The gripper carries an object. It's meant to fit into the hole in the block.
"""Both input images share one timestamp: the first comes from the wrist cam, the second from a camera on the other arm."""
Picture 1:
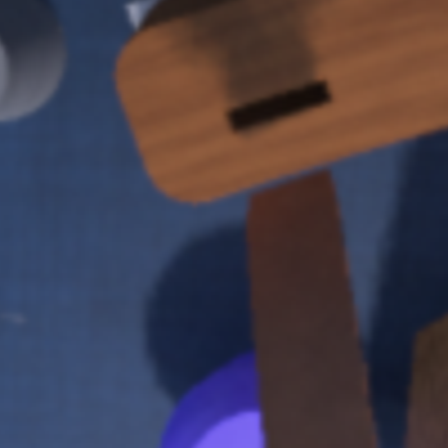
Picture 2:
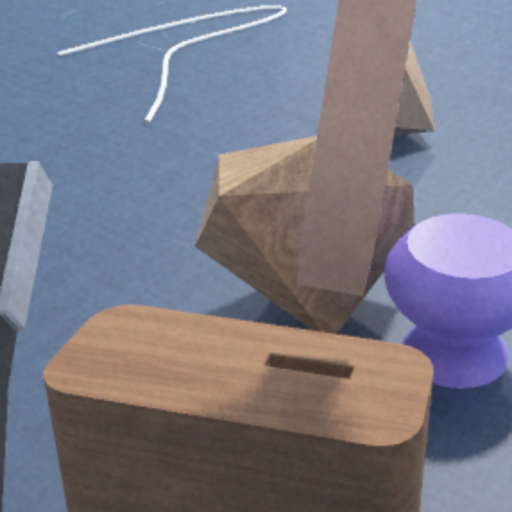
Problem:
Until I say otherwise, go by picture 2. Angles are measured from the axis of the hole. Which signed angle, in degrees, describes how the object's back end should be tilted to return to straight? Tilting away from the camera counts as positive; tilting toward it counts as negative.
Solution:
-19°

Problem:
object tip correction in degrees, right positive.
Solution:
8

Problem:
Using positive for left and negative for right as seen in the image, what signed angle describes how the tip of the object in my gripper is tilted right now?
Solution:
8°

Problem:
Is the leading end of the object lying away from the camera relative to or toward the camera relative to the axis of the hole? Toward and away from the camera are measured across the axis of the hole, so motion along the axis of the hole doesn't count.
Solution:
Away

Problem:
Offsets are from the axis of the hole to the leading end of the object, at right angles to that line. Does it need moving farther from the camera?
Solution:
No.
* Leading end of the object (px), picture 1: (289, 182)
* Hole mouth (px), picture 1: (278, 106)
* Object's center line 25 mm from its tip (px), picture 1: (300, 290)
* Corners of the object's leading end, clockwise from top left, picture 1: (248, 195), (328, 166), (330, 169), (250, 198)
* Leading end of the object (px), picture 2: (330, 289)
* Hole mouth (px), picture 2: (308, 365)
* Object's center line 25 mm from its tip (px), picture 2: (352, 156)
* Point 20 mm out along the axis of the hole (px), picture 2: (309, 269)
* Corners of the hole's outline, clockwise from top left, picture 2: (269, 353), (353, 366), (349, 378), (263, 364)
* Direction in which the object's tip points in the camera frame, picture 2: [-0.17, 0.98, 0.14]
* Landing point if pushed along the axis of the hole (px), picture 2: (328, 338)
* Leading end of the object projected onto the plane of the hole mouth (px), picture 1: (288, 164)
